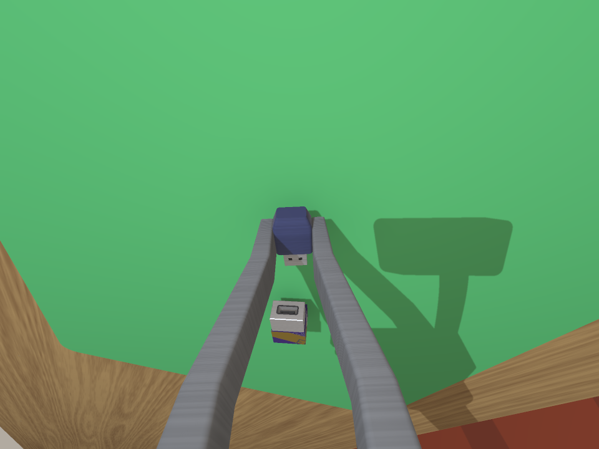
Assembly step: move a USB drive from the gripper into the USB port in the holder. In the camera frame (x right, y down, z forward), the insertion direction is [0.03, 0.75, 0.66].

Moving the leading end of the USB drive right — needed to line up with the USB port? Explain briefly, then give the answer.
Leading end at (296, 262), USB port at (287, 309)
Gap along the axis ≈ 44.7 mm
Pushed straight in, it lands at (299, 308)
Its miss has a component of 12.3 px right
Scale that way ≈ 1.55 px/mm
Offset = 12.3 / 1.55 = 7.9 mm
So: No
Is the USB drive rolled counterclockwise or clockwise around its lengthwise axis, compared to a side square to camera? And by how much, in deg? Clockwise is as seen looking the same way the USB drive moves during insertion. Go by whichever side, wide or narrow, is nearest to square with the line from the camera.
4° clockwise
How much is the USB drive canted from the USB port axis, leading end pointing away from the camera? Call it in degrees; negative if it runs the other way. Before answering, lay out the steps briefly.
Leading end at (296, 262)
30 mm back along its center line: (292, 222)
If it were straight, that would be at (292, 219)
The difference has a component of 2.2 px closer to the camera
At about 1.38 px/mm, that's 2.2 / 1.38 = 1.6 mm
Its back end leans asin(1.6 / 30) = 3° that way, so its leading end points farther from the camera
So: 3
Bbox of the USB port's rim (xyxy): [277, 306, 297, 313]
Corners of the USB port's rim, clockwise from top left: (278, 306), (297, 307), (296, 313), (277, 312)
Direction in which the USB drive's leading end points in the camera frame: [0.04, 0.71, 0.70]
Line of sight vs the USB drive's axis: 38°
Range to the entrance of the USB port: 18.3 cm
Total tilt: 3°
